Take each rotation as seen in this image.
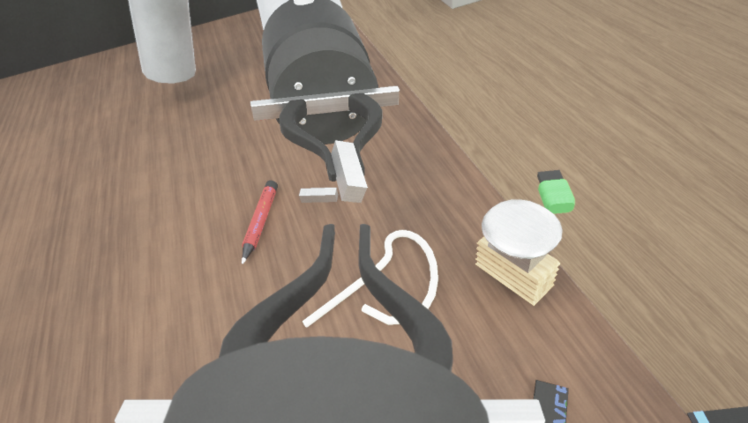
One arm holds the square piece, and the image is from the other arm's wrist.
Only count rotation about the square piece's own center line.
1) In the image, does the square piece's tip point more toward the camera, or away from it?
Toward
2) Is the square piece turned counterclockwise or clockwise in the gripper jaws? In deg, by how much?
19° clockwise
